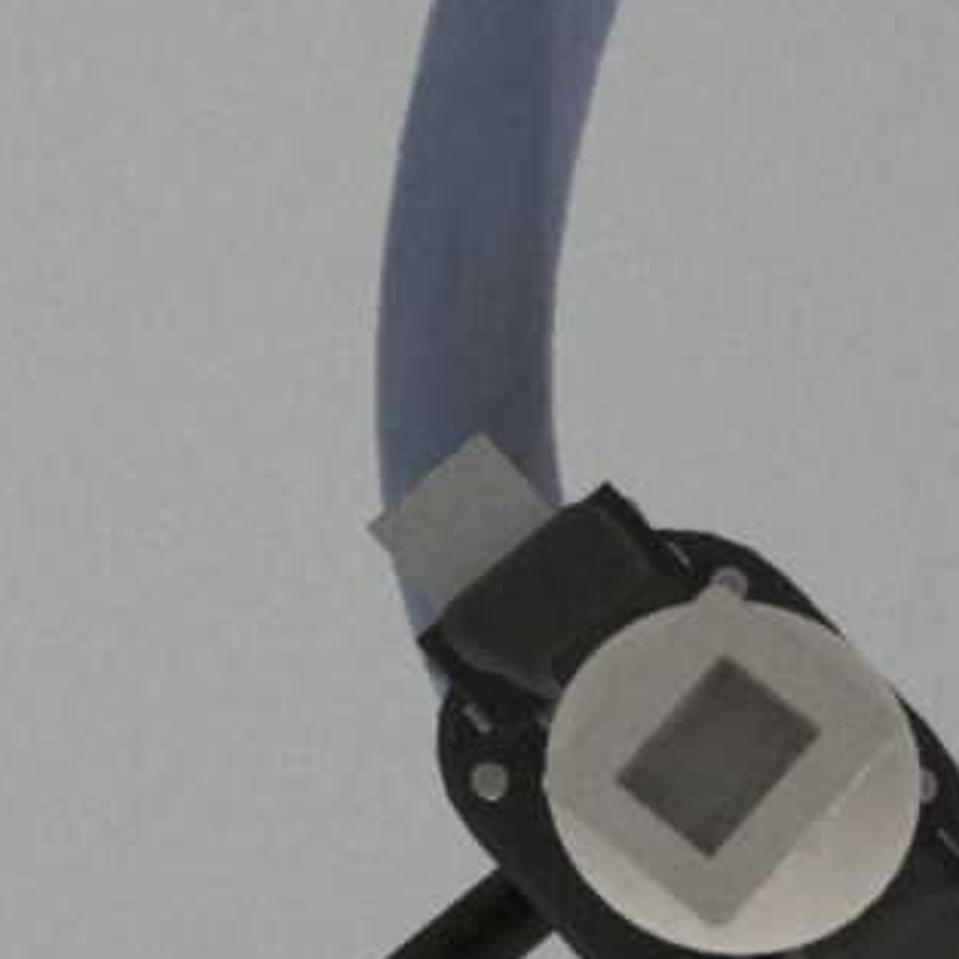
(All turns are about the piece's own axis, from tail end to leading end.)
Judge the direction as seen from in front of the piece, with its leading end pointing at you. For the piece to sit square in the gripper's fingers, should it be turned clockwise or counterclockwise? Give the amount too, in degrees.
10° clockwise

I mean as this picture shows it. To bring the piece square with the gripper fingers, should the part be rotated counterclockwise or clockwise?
clockwise
